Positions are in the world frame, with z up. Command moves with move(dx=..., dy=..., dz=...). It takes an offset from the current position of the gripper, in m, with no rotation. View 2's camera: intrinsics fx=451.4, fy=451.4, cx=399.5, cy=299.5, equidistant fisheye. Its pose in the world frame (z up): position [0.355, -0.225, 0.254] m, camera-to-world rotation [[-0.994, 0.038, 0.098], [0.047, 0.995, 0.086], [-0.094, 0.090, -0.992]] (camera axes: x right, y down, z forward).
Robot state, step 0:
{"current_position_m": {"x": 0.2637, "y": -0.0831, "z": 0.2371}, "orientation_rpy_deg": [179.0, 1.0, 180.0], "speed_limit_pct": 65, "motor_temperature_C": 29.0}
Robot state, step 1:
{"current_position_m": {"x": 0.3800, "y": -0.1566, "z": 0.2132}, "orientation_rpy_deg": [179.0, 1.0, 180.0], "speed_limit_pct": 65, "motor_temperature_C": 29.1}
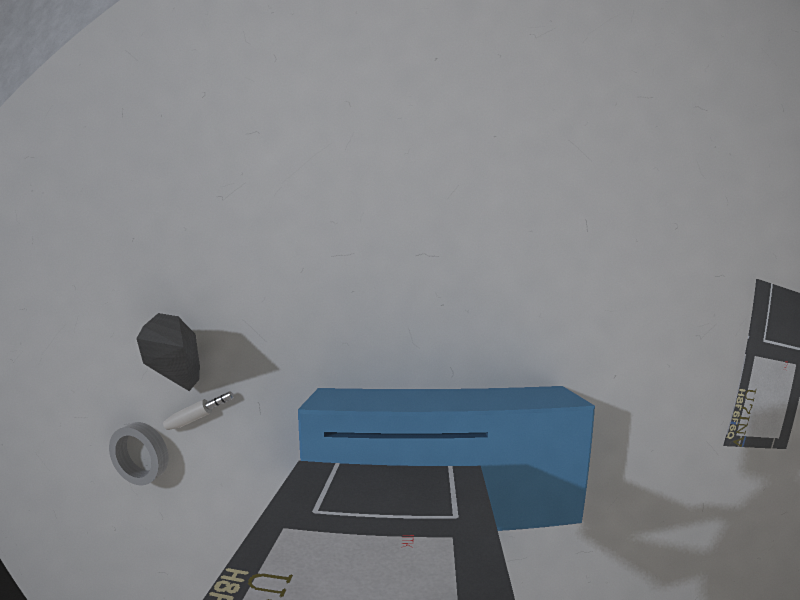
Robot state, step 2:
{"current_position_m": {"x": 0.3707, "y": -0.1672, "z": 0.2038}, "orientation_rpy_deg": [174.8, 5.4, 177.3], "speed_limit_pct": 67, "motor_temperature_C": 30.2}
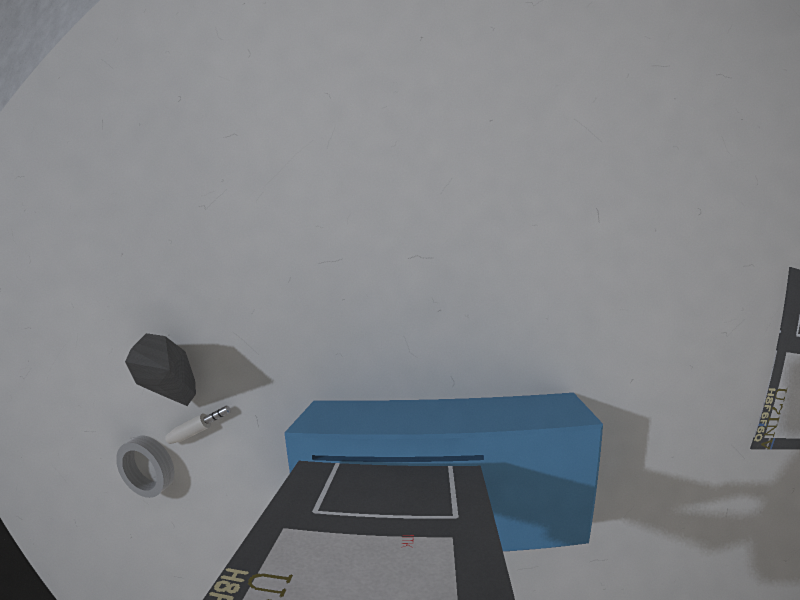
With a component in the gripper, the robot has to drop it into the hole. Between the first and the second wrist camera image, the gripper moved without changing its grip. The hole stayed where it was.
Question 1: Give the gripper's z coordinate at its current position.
0.2038
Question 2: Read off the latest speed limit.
67%
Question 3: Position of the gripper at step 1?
{"x": 0.3800, "y": -0.1566, "z": 0.2132}
